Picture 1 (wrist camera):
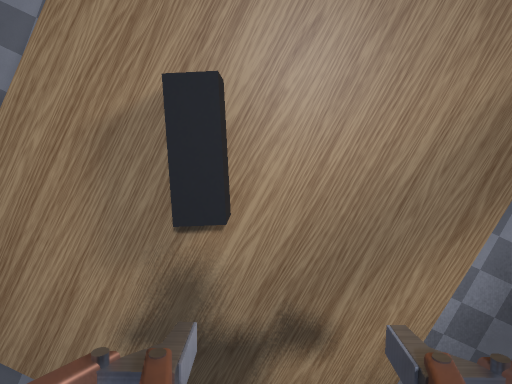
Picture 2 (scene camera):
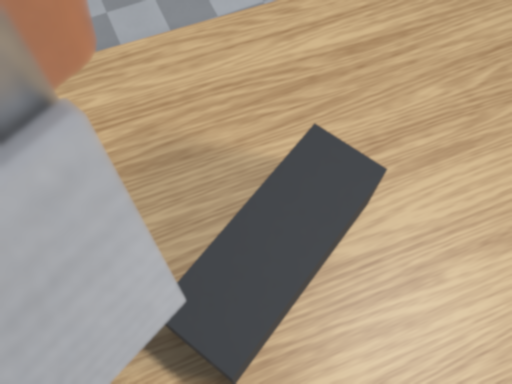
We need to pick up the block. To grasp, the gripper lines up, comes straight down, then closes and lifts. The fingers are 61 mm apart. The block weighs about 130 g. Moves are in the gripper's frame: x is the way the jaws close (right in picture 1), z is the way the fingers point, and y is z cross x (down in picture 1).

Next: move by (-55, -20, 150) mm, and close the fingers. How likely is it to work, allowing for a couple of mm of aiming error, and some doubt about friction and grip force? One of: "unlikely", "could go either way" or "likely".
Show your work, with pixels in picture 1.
Open fingertips: (156, 202) and (241, 203)
Their height above the table: 24 mm
Way in: clear.
The fingers overlap it by 14 mm from their tips.
Width at the pads: 36 mm
Once gripped, the pads press on it head-on.
Weight: about 130 g
Center of mass: (199, 150), 37 mm horizontally from the middle of where it's gripped
The pads can hold that.
Answer: likely

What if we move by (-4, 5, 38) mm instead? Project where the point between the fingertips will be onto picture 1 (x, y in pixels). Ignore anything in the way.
(274, 303)

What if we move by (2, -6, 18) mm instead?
(294, 298)

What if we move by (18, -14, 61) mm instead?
(320, 245)
